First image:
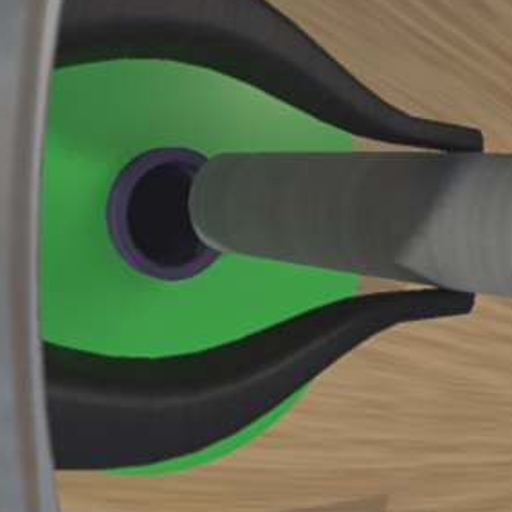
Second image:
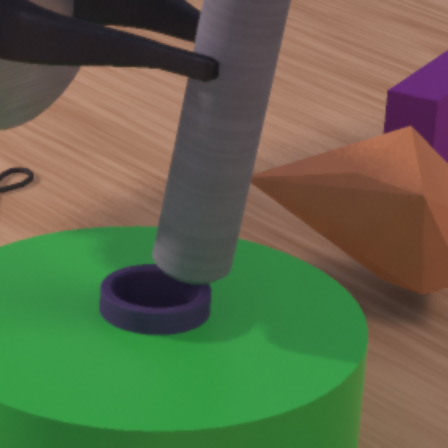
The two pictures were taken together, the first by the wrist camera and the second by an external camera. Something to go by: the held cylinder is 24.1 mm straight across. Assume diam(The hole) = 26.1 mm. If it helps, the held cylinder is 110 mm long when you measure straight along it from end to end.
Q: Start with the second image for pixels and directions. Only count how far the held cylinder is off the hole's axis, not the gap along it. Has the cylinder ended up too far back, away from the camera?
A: No

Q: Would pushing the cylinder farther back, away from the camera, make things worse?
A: No

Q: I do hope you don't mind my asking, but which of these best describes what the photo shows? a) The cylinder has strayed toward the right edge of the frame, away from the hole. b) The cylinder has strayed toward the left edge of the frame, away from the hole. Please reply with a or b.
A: a

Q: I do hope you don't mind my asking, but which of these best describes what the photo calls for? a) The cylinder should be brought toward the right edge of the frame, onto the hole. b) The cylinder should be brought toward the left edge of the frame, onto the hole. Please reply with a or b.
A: b

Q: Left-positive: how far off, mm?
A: -10.0 mm

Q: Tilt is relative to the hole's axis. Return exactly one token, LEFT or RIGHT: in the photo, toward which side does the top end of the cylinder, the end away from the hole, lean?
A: RIGHT

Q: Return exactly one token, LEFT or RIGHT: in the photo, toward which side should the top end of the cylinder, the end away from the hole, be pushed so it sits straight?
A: LEFT

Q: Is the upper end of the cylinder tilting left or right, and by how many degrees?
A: Right, 7 degrees

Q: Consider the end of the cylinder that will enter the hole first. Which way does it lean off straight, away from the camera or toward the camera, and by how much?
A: Away from the camera, 5°

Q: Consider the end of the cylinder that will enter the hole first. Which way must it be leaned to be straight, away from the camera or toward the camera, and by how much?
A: Toward the camera, 5°

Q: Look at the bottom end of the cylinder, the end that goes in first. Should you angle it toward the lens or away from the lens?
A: toward
